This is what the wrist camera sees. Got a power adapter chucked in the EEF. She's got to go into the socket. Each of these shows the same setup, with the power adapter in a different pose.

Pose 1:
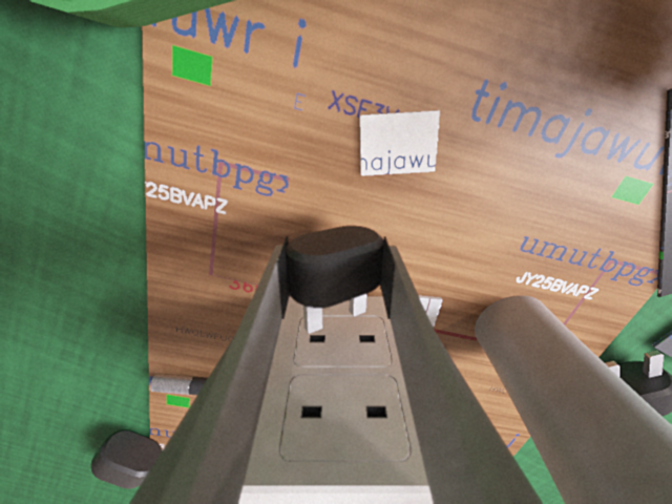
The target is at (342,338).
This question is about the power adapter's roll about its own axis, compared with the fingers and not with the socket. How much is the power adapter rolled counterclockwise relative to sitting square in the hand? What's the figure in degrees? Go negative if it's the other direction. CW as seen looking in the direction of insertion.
31
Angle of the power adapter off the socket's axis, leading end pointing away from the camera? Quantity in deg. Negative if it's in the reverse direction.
0
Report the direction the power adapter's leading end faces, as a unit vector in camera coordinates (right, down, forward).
[0.00, 0.90, 0.44]

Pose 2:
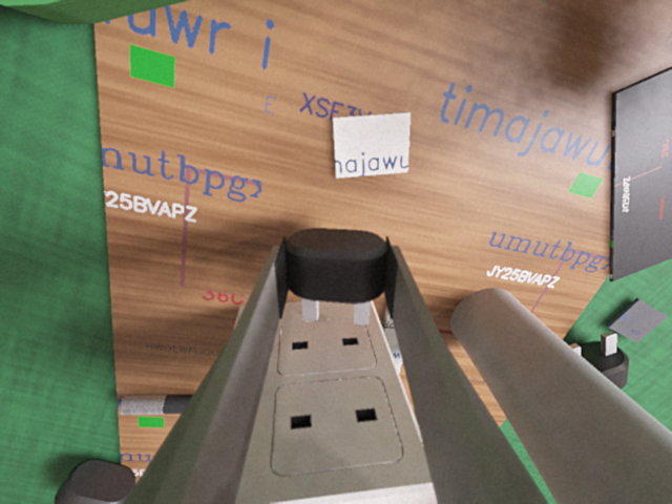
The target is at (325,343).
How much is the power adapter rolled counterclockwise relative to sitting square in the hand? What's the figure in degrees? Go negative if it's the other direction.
-8
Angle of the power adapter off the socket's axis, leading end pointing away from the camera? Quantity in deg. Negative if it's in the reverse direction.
0
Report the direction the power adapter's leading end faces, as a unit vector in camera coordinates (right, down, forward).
[0.00, 0.89, 0.45]

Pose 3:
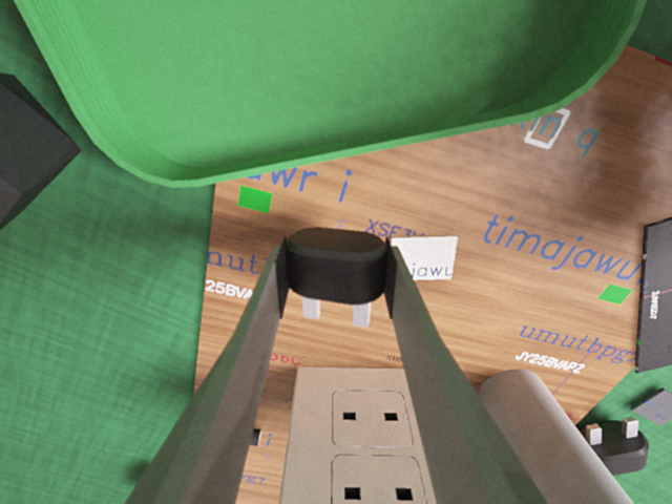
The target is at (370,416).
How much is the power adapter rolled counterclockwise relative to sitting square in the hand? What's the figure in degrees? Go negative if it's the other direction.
-14
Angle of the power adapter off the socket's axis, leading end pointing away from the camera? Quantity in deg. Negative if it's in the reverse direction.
0
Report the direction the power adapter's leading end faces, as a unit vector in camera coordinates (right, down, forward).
[0.00, 0.89, 0.45]

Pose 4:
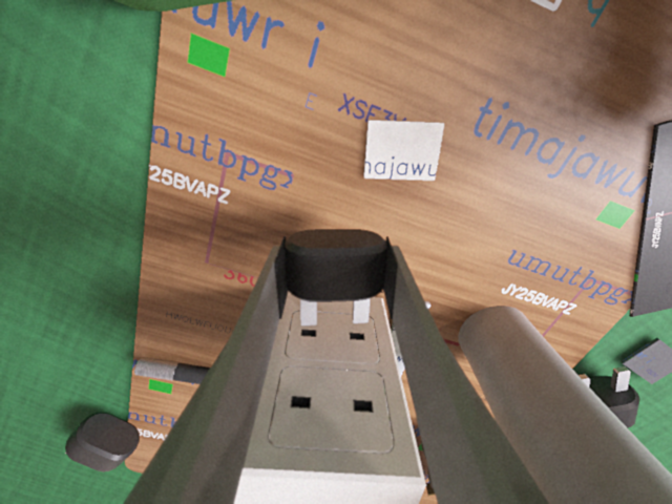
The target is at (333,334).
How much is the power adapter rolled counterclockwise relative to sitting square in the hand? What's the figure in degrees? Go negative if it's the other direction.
6
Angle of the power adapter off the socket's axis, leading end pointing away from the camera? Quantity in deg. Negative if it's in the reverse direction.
-3
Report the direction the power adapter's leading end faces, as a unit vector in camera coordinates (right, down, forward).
[-0.02, 0.92, 0.40]

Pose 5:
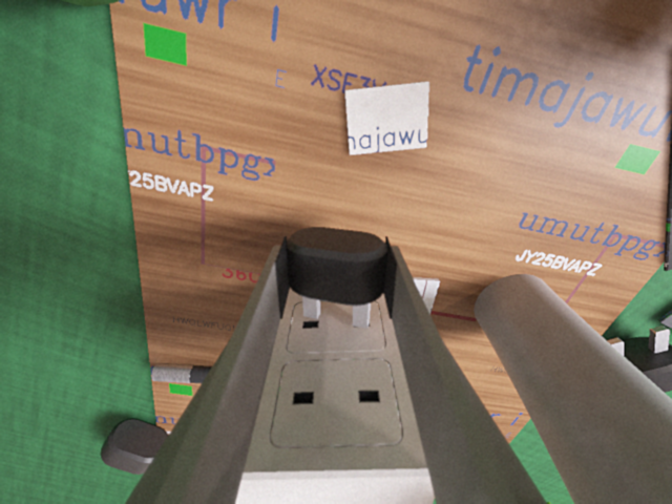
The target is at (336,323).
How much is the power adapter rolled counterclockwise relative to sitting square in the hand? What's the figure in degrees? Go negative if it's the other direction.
-17
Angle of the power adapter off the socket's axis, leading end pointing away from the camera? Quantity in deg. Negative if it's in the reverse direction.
-3
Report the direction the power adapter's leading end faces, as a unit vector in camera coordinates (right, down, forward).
[0.00, 0.89, 0.45]

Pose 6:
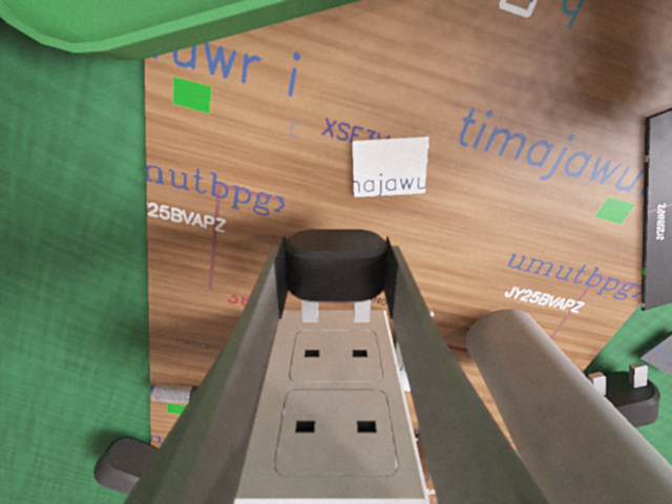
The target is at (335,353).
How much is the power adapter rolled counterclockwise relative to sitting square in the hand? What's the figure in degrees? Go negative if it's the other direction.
0
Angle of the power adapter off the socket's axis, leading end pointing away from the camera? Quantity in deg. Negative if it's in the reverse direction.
0
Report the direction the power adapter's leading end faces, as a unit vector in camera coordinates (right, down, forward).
[0.00, 0.89, 0.45]

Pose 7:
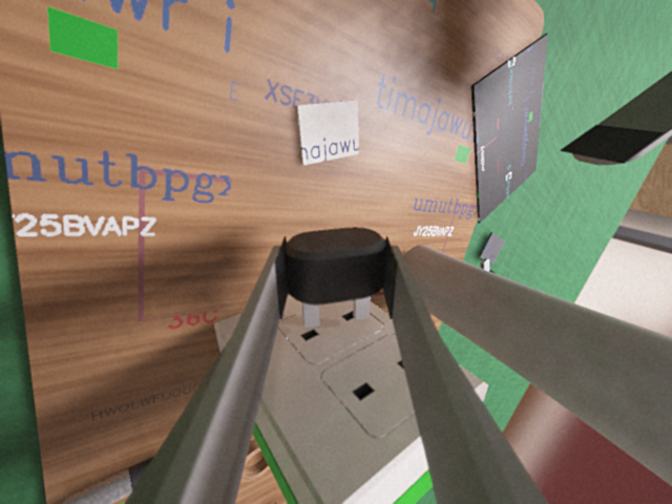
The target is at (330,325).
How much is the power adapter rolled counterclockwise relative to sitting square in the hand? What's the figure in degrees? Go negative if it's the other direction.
13
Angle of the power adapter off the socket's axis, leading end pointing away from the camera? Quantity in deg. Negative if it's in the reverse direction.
-1
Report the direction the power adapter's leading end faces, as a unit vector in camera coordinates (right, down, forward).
[0.01, 0.90, 0.43]

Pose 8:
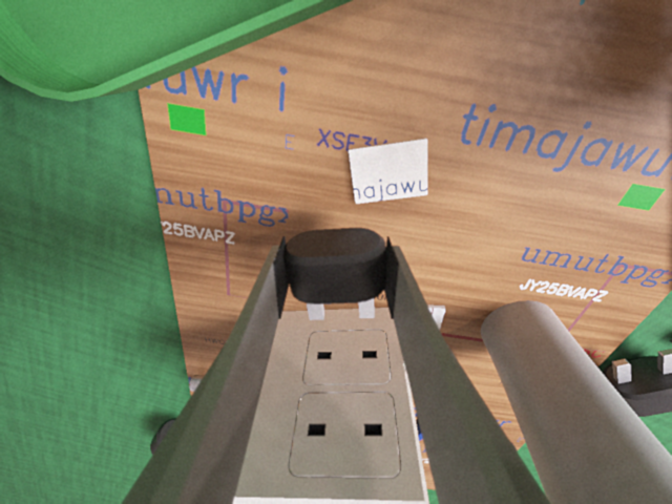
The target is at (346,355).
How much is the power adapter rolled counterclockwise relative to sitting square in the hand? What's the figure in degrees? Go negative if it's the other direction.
-3
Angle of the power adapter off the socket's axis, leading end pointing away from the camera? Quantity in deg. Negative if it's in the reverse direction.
0
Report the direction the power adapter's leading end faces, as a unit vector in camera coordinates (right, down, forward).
[0.10, 0.84, 0.53]
